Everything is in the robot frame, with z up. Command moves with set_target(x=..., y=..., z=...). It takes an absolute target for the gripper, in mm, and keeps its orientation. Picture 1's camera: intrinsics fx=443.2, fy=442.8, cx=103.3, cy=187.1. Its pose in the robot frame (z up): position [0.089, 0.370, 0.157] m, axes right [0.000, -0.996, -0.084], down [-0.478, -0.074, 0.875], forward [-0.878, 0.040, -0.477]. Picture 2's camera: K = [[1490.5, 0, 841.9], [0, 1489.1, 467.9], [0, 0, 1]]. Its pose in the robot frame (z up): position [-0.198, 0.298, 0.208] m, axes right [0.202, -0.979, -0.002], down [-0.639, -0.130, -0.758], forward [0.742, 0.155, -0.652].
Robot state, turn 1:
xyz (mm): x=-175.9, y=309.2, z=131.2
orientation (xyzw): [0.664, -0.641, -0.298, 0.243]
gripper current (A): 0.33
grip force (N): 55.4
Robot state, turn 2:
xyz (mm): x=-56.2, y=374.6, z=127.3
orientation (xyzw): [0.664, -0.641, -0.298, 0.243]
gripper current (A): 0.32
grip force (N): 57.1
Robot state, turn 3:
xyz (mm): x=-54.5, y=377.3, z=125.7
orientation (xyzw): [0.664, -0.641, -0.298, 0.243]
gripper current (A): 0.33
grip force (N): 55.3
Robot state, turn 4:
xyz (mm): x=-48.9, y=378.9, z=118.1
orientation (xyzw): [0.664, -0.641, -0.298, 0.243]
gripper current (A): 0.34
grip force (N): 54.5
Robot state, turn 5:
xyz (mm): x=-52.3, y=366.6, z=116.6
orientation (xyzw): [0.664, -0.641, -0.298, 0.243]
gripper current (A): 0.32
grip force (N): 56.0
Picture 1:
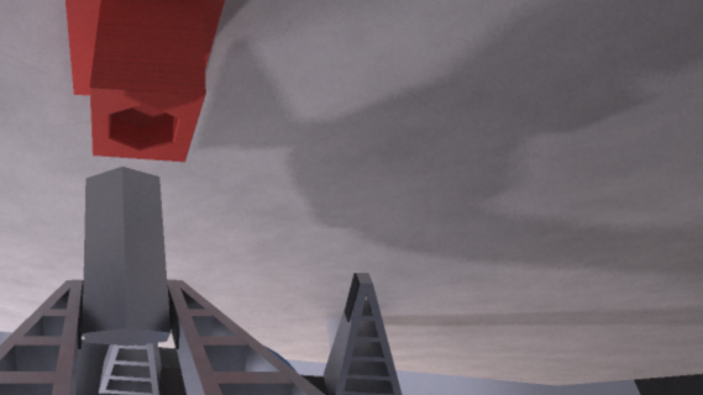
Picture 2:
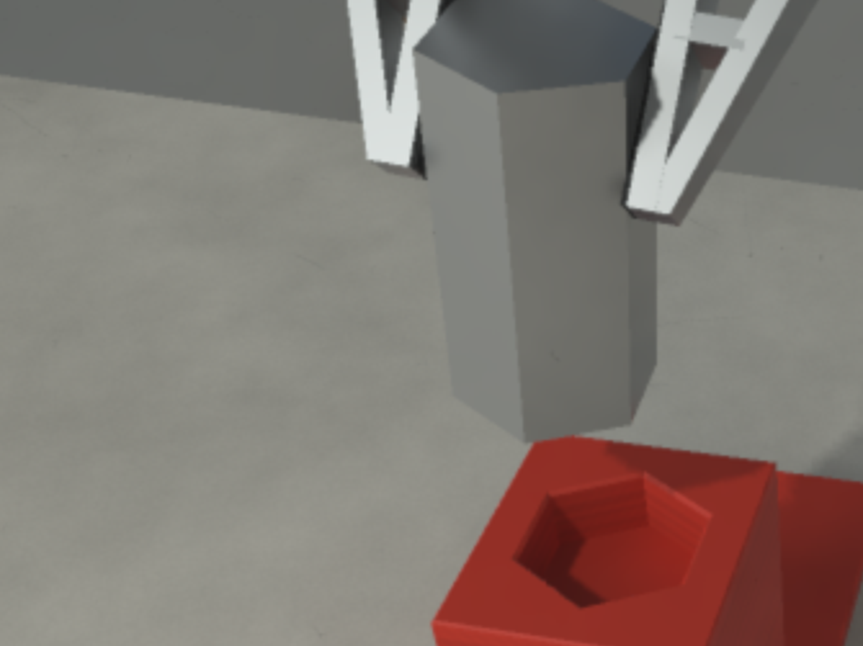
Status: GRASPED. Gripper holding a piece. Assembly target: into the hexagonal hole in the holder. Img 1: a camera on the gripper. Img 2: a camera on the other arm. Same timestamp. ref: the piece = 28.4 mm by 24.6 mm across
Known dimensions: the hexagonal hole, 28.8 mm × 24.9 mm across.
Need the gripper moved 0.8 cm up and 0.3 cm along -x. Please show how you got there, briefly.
Now at x=-52.3, y=366.6, z=116.6
Move by x=-3.0, y=0.0, z=8.0
x: -52.3 - 3.0 = -55.3
y: 366.6 + 0.0 = 366.6
z: 116.6 + 8.0 = 124.6
So: set_target(x=-55.3, y=366.6, z=124.6)
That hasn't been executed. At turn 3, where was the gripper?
x=-54.5, y=377.3, z=125.7
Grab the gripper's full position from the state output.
x=-52.3, y=366.6, z=116.6
